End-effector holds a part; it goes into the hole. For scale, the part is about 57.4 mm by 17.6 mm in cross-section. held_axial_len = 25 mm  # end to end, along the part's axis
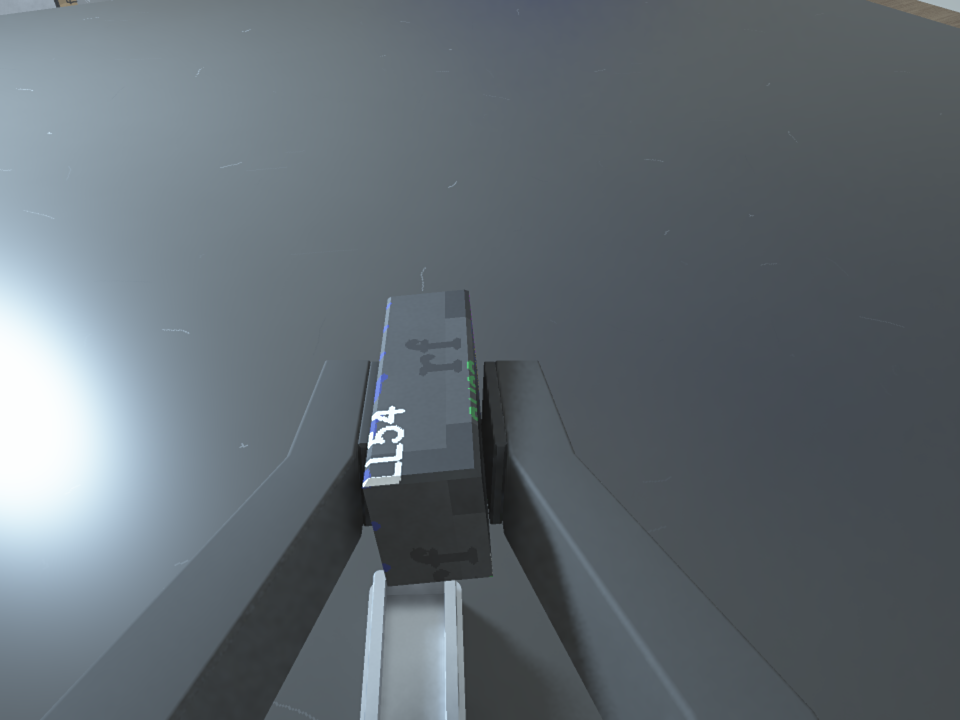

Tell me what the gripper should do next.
Swing the part's top 7 degrees right and 9 degrees to the near side, pivoting on its bottom. Move the part 7.4 mm left and 3.0 mm to the near side. Then slide it straight in.
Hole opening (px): (412, 672)
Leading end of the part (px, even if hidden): (441, 467)
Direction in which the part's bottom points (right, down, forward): [0.09, 0.82, 0.56]
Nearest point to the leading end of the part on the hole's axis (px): (403, 480)
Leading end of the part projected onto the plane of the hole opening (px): (438, 660)
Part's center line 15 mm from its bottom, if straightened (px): (441, 417)
